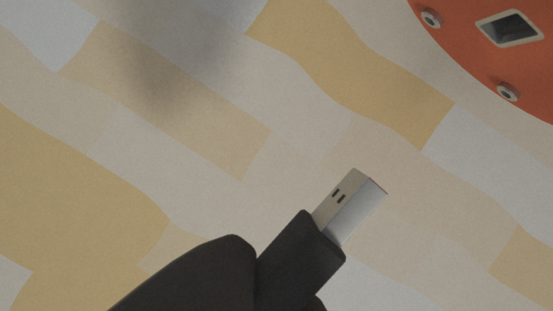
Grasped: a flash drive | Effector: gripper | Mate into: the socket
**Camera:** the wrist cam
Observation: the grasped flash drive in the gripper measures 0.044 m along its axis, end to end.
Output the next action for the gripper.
It's lined up and straight, so slide it straight in.

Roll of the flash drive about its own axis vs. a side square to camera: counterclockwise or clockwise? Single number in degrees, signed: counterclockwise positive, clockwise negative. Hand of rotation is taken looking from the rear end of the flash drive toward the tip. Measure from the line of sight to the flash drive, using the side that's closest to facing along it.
-17
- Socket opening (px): [507, 29]
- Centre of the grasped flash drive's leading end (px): [370, 179]
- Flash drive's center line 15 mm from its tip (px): [311, 243]
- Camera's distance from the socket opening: 9.2 cm
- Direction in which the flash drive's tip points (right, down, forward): [0.66, -0.75, -0.06]
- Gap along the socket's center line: 33.9 mm
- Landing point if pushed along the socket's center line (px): [507, 29]
